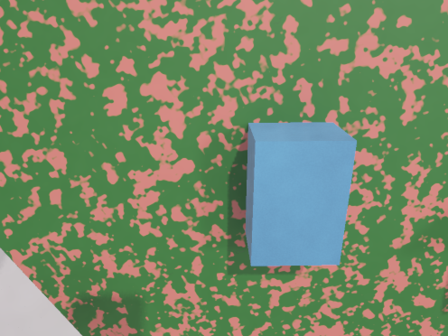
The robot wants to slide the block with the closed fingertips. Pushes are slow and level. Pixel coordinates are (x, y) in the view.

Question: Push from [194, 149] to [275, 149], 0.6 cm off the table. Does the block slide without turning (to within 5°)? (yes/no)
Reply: no
